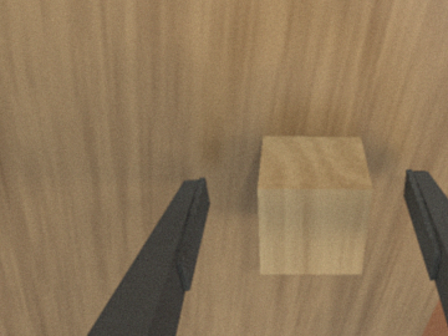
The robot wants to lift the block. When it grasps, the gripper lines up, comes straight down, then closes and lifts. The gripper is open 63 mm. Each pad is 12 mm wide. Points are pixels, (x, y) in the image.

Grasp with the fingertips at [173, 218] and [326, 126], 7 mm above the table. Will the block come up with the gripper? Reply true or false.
false
